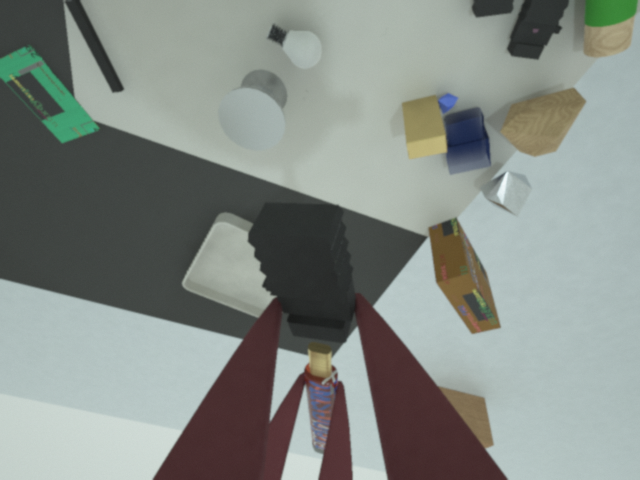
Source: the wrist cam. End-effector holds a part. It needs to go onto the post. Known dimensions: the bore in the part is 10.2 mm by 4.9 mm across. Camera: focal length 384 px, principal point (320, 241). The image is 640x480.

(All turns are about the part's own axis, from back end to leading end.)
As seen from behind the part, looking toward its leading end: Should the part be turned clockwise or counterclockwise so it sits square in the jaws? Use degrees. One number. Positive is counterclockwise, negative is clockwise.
17
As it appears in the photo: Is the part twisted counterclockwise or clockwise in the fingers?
clockwise
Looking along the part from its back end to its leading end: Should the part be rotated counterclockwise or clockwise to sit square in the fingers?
counterclockwise
